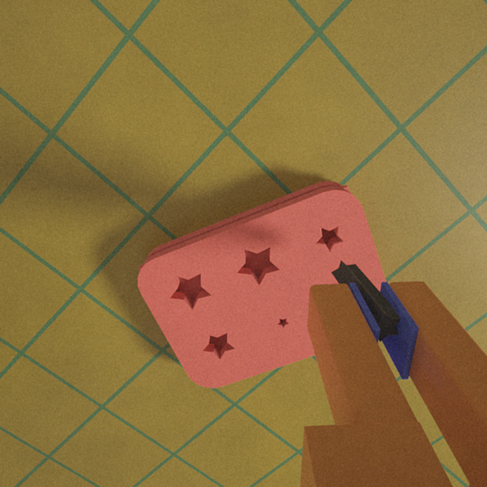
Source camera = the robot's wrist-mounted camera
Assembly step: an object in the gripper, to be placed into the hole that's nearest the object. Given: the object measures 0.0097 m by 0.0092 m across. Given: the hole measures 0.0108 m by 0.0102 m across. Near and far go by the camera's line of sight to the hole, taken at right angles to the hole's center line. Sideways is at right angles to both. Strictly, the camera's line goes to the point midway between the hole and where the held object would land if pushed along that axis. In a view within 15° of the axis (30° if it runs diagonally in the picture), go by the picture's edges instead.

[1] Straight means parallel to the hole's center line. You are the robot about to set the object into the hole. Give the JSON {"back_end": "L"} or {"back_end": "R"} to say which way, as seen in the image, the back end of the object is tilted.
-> {"back_end": "R"}

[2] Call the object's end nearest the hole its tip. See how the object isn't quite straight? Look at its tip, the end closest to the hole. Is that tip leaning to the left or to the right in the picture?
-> Left

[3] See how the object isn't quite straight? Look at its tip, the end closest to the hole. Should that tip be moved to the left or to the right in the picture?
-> Right

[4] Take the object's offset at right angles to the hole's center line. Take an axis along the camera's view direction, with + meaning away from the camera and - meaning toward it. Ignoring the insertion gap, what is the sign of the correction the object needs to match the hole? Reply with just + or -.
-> -

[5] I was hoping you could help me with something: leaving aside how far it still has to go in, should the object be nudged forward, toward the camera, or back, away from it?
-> forward

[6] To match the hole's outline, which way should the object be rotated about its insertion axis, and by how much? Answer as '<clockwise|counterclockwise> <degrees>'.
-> counterclockwise 21
